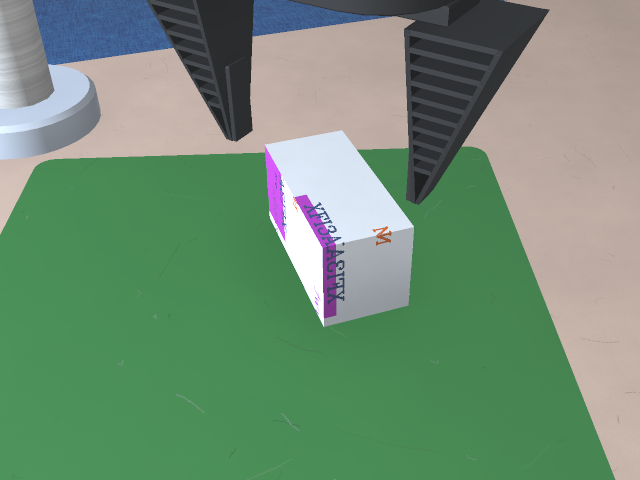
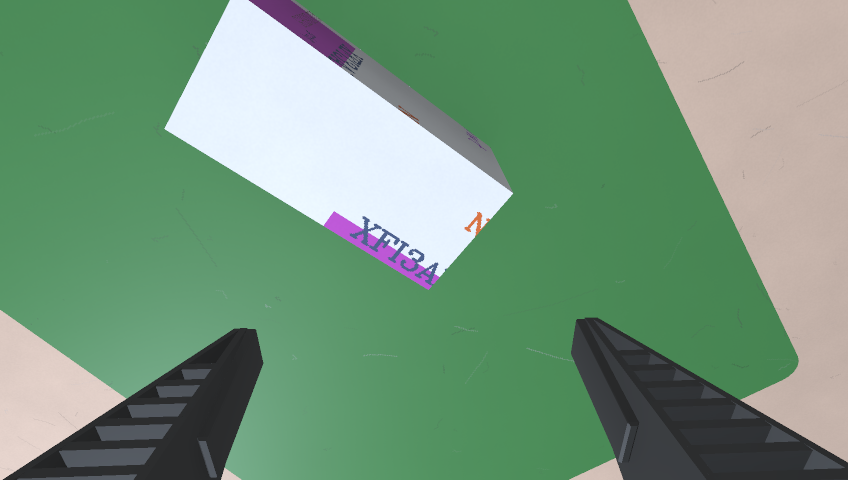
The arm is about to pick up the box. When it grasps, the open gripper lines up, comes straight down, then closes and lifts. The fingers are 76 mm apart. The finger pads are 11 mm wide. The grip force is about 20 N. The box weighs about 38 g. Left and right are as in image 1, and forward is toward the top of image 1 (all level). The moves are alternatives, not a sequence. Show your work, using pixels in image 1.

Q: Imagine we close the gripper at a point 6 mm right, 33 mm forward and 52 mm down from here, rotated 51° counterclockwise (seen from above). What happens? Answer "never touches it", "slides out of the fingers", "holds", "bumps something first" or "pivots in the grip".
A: Open fingertips: (256, 238) and (414, 206)
Their height above the table: 26 mm
Way in: clear.
The fingers overlap it by 18 mm from their tips.
Width at the pads: 39 mm
Once gripped, the pads press on it head-on.
Weight: about 38 g
Center of mass: (333, 221), 6 mm horizontally from the middle of where it's gripped
The pads can hold that.
Answer: holds

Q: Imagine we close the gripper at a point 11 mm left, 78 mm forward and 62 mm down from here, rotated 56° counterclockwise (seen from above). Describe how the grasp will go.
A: Open fingertips: (232, 202) and (370, 169)
Their height above the table: 16 mm
Way in: clear.
The fingers overlap it by 28 mm from their tips.
Width at the pads: 39 mm
Once gripped, the pads press on it head-on.
Weight: about 38 g
Center of mass: (333, 221), 42 mm horizontally from the middle of where it's gripped
The pads can hold that.
Answer: It's held firmly, and lifts cleanly.

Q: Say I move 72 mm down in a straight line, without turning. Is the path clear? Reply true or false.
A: Path of the gripper's tip: (323, 163) to (326, 304)
Height above the table: 78 mm to 5 mm
Nothing is in the way.
Answer: true

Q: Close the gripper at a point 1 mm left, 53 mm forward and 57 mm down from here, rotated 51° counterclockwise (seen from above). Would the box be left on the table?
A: Open fingertips: (247, 220) and (397, 191)
Their height above the table: 21 mm
Way in: clear.
The fingers overlap it by 23 mm from their tips.
Width at the pads: 39 mm
Once gripped, the pads press on it head-on.
Weight: about 38 g
Center of mass: (333, 221), 15 mm horizontally from the middle of where it's gripped
The pads can hold that.
Answer: No.

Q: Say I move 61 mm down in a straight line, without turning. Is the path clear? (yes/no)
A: Path of the gripper's tip: (323, 163) to (325, 284)
Height above the table: 78 mm to 17 mm
Nothing is in the way.
Answer: yes
